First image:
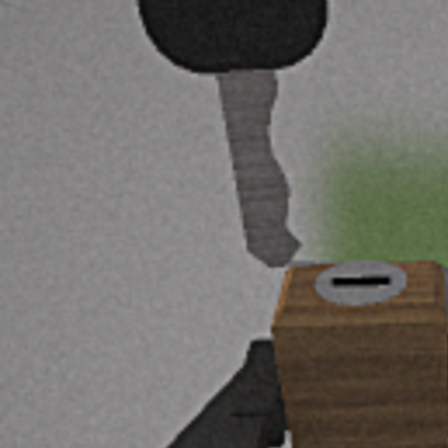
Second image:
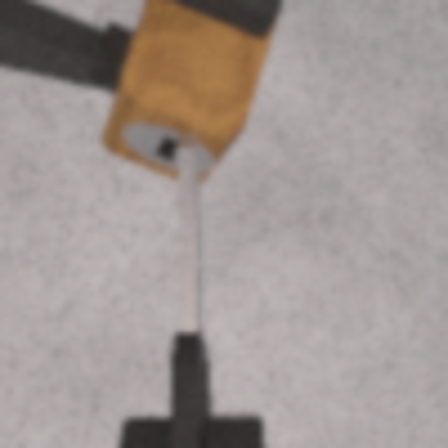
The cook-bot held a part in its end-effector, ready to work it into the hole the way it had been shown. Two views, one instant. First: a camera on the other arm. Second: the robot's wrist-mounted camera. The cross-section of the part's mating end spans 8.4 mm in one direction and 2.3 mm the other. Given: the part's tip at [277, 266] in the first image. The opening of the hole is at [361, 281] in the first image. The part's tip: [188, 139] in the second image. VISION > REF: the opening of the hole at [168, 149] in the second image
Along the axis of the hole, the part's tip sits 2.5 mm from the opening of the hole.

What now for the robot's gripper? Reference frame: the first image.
Tilt the part's tail end 18 degrees toward the viewer, pivoting on its tip. Twist it 18 degrees clockwise, as seen from its tail end. Shift the part 12.4 mm to the right and 3.1 mm toward the viewer. Then push it straight in.
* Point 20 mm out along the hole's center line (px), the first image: [349, 155]
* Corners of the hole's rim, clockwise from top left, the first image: [332, 278], [390, 276], [390, 285], [331, 287]
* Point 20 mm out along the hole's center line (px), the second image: [129, 273]
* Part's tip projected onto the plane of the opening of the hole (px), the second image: [194, 122]
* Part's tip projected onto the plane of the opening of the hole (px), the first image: [280, 280]
